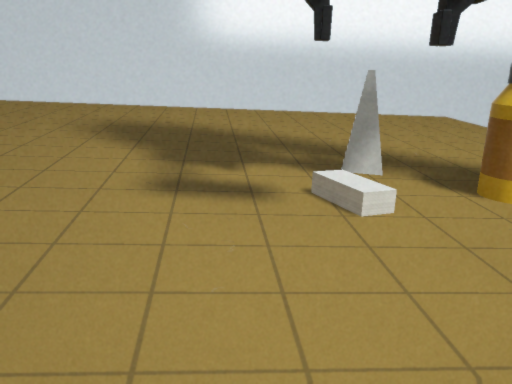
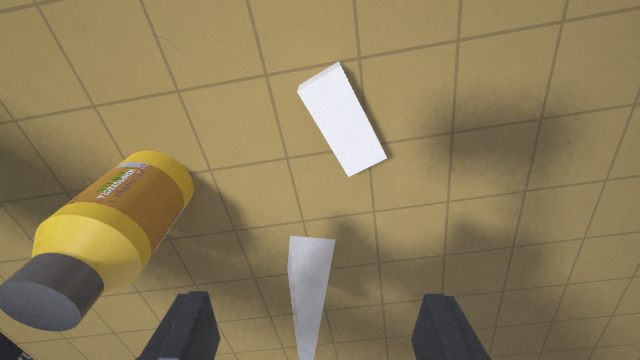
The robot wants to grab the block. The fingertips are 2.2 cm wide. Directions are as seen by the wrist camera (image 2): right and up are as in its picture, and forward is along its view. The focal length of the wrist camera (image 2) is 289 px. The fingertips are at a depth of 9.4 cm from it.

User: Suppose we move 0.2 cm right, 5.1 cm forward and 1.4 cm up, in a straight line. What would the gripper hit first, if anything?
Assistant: Nothing
